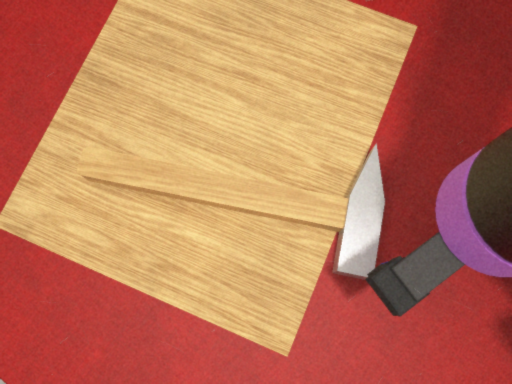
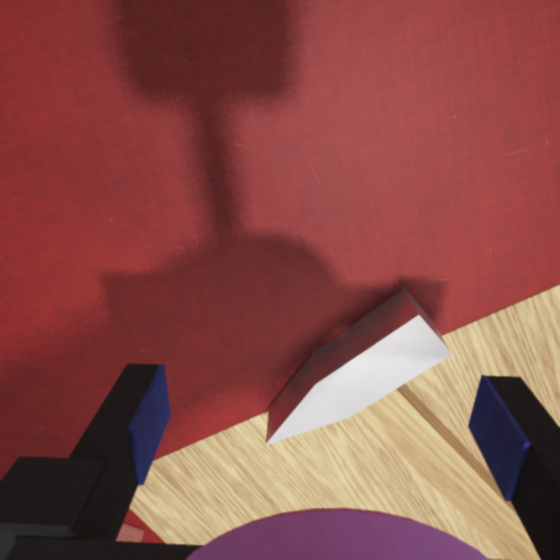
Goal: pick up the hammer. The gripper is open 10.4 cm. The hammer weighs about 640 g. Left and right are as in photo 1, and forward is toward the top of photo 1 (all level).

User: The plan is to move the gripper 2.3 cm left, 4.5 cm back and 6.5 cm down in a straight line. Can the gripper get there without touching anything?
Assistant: Yes
